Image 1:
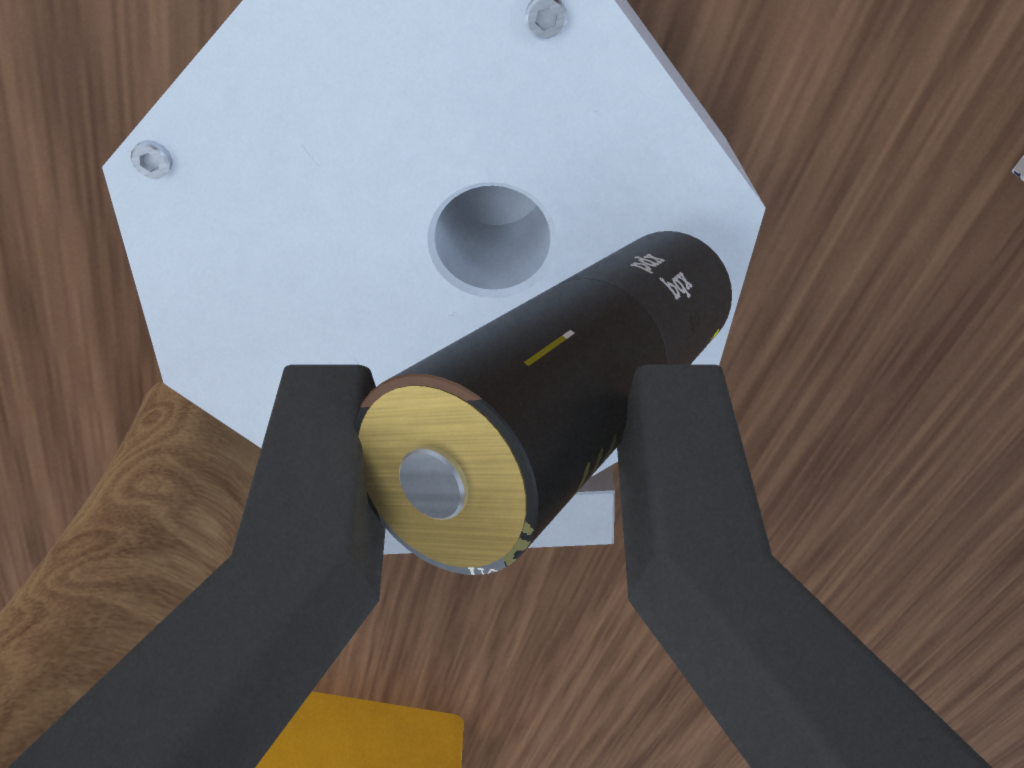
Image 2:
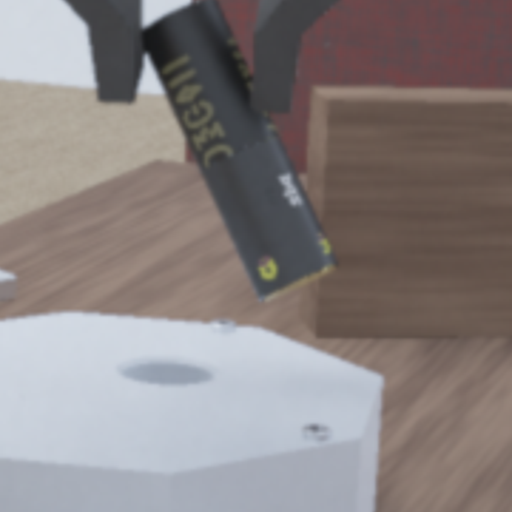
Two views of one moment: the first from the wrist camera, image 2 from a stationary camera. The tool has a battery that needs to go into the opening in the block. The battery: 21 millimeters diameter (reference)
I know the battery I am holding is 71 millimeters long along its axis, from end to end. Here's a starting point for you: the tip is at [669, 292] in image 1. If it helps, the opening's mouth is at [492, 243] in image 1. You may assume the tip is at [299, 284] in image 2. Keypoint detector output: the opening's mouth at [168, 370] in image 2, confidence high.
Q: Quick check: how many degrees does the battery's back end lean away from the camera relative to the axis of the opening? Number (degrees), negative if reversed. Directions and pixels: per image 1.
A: -20.2
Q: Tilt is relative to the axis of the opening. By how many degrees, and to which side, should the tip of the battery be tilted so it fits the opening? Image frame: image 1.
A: 25.8° to the left
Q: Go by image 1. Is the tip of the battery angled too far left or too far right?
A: Too far right
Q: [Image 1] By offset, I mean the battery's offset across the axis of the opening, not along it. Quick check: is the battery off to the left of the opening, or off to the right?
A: It's off to the right.
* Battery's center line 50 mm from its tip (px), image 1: [534, 401]
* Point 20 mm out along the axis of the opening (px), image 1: [489, 299]
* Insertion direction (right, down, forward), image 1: [0.00, -0.62, 0.78]
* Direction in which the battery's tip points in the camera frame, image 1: [0.48, -0.34, 0.81]
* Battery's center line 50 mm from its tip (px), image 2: [212, 93]
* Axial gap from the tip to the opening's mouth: 22.7 mm
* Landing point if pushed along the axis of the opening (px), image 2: [294, 375]
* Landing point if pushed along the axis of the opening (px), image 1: [650, 229]
